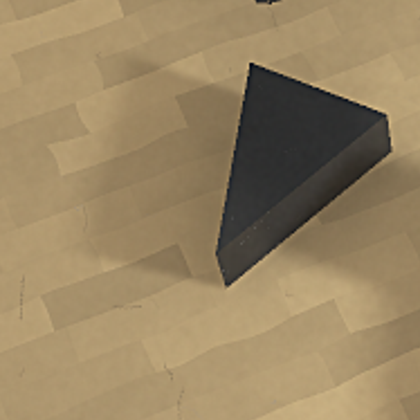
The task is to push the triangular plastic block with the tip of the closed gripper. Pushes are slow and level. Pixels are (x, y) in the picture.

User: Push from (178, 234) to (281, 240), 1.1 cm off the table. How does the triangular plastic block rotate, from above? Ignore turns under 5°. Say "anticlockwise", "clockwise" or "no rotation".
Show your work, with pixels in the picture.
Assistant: In the picture, it goes mostly right.
The center of mass is at (289, 160).
The push's line passes below the center of mass.
Pushing right, below the center of mass, turns it counterclockwise.
Answer: anticlockwise
